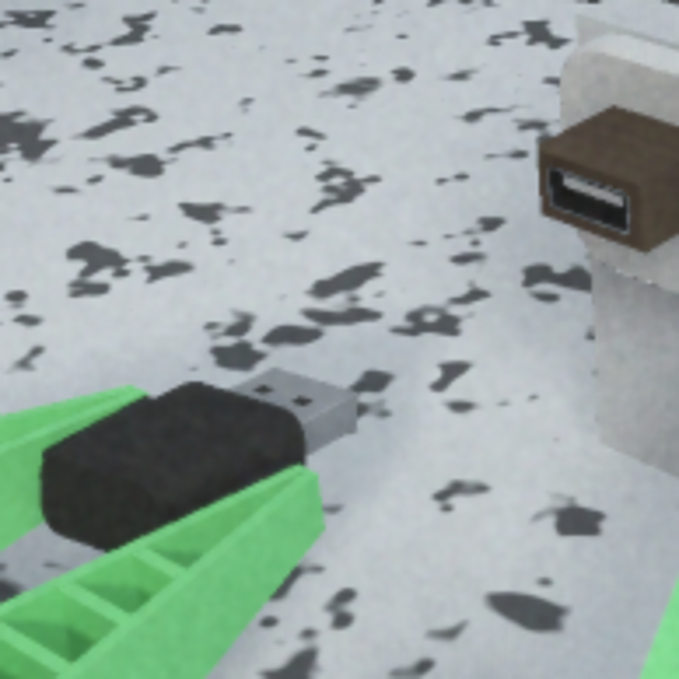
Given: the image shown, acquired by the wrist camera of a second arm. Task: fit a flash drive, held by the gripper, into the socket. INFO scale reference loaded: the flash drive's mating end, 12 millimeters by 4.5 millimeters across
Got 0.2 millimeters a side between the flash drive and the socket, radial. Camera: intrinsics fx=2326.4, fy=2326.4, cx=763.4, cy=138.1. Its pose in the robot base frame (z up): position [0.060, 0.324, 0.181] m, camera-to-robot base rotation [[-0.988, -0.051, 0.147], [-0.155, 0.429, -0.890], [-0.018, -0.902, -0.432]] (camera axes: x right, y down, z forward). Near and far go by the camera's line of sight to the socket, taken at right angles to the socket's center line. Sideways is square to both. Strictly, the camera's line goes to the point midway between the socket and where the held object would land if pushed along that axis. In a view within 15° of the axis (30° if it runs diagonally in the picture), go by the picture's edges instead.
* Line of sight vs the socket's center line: 50°
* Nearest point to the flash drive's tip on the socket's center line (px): (330, 341)
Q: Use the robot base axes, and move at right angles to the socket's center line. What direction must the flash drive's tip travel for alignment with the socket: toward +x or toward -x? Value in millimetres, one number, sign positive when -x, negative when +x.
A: 3.2
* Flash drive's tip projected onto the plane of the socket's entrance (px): (570, 252)
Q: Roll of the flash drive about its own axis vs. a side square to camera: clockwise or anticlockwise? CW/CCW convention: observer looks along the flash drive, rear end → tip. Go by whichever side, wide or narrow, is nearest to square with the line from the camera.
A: Clockwise
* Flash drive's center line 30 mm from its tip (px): (125, 496)
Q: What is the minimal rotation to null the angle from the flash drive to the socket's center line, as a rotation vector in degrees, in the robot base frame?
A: [-8, 5, -10]
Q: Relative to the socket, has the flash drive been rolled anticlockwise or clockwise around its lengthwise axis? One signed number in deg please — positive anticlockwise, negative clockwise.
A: 1
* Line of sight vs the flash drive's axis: 44°
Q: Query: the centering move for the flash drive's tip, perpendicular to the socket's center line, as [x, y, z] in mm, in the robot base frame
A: [-3.2, 1.8, 8.4]
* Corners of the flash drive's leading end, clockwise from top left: (273, 365), (359, 391), (359, 429), (273, 402)
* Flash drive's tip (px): (315, 397)
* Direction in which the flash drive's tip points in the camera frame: [0.47, -0.24, 0.85]
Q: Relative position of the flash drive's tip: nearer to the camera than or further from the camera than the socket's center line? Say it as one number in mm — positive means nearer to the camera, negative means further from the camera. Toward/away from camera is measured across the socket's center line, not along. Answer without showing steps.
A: -8.0
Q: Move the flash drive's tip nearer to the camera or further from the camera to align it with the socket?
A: Nearer
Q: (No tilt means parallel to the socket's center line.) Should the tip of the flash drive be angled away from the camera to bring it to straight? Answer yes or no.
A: no
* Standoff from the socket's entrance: 41.8 mm
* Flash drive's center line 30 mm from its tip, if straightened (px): (94, 523)
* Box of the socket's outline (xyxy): [549, 168, 628, 232]
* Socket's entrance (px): (588, 199)
